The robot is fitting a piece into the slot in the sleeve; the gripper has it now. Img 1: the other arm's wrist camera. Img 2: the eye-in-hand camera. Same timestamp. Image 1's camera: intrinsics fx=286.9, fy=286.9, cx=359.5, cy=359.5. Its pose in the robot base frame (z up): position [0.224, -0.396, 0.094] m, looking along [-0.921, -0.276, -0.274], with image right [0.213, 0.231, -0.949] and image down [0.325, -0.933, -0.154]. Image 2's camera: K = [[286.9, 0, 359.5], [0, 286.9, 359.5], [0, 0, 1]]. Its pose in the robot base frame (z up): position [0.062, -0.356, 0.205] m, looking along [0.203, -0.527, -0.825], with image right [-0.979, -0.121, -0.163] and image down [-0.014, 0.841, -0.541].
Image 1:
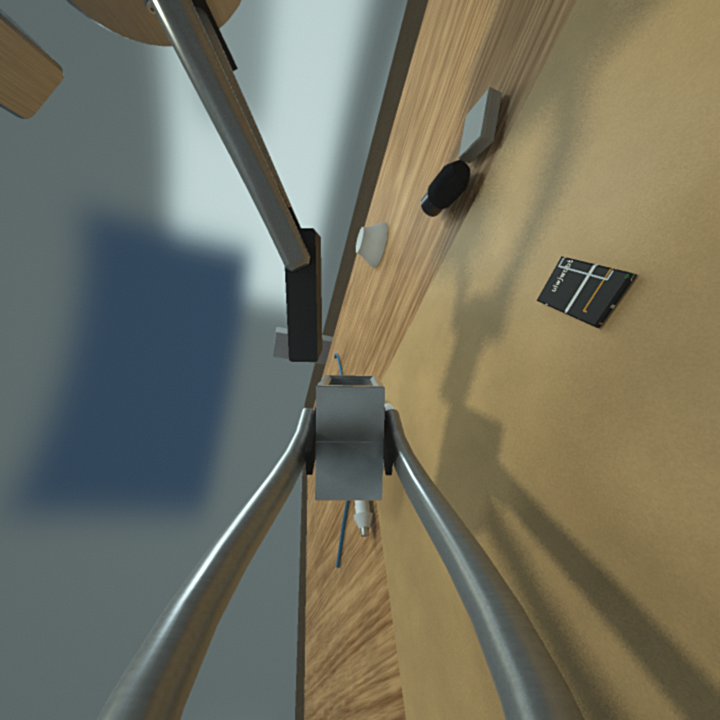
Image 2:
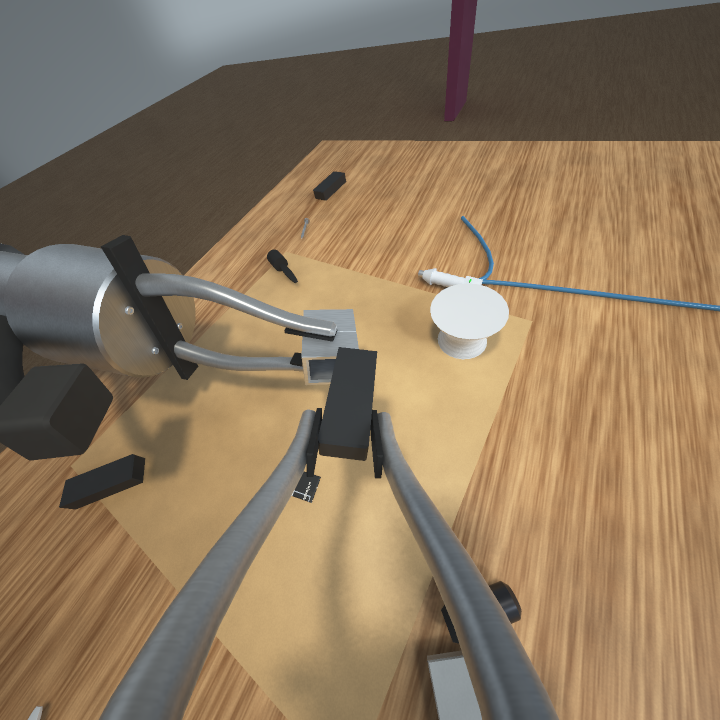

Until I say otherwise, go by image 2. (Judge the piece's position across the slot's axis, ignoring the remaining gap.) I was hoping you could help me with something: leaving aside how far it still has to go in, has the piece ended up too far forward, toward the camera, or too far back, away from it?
forward
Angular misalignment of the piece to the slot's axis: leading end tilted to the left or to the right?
Right
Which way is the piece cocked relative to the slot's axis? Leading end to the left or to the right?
Right
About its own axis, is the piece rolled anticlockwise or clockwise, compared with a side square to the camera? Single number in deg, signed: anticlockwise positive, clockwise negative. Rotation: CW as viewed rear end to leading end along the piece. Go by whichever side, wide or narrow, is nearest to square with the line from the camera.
3
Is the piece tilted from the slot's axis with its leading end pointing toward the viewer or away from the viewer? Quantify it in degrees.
1 degree away
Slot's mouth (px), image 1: (350, 379)
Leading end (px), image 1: (306, 356)
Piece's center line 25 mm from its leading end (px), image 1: (305, 302)
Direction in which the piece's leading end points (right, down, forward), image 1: [-0.02, 0.96, 0.28]
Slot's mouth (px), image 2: (331, 371)
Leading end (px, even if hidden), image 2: (357, 356)
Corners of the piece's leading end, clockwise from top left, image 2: (340, 347), (375, 351), (373, 365), (340, 361)
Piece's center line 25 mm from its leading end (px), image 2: (351, 394)
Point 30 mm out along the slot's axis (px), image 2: (333, 413)
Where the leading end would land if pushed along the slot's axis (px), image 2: (356, 344)
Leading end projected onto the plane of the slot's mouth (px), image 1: (306, 375)
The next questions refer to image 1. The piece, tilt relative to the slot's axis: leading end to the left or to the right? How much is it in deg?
1 degree right
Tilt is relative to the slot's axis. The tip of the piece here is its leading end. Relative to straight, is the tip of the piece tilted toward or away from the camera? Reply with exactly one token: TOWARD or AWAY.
AWAY
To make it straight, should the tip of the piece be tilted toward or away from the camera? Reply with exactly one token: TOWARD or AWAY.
TOWARD
